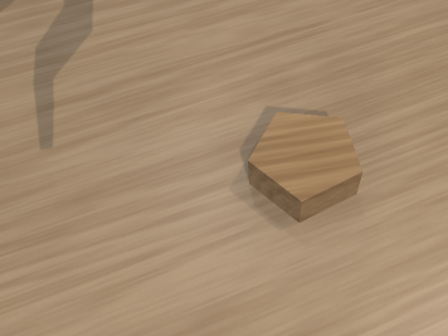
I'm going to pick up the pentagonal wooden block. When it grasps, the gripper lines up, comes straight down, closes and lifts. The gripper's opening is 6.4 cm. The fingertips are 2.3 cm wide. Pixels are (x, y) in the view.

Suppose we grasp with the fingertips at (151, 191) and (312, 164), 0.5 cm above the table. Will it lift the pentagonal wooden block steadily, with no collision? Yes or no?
No
